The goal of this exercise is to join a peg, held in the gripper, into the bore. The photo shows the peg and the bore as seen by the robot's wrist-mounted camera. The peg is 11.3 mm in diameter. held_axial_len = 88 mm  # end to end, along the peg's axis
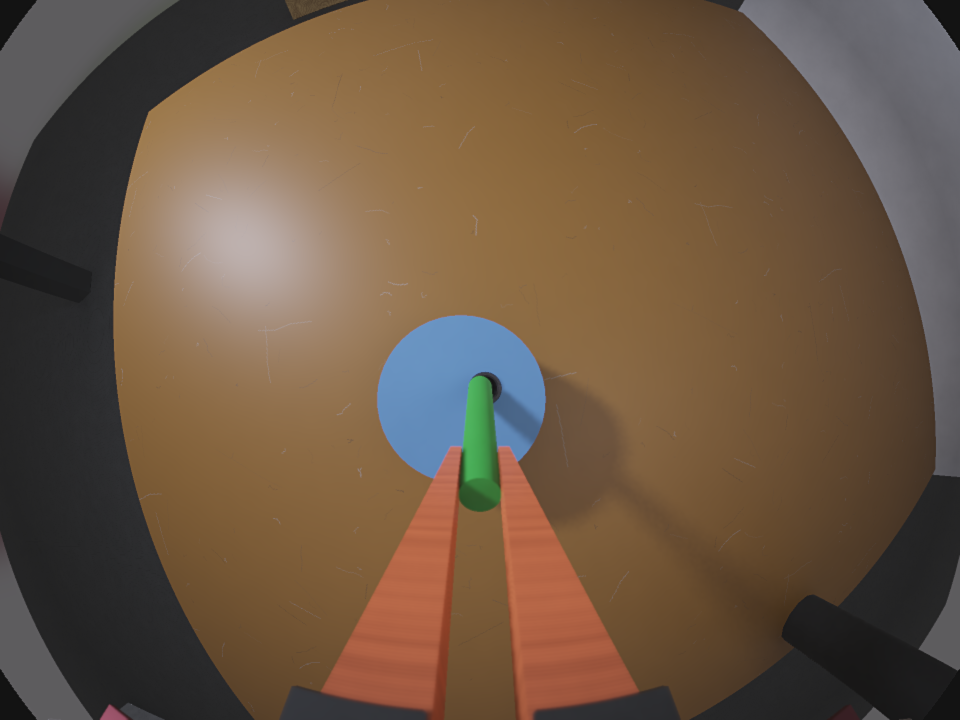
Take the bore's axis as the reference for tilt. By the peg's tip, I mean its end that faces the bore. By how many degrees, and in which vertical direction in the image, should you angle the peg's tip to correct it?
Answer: 20.9° down

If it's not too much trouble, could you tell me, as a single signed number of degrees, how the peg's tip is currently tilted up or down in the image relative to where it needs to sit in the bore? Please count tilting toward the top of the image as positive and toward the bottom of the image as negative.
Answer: +20.9°

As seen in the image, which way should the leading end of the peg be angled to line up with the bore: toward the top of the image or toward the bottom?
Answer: bottom

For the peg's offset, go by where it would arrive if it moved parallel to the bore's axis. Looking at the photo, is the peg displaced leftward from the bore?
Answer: Yes

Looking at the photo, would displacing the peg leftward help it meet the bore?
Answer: No
